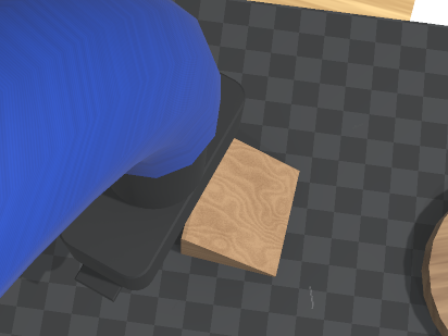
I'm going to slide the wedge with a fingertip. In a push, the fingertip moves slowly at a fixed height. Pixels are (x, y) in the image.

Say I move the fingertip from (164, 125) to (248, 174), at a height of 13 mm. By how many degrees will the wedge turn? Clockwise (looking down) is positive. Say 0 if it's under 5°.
27
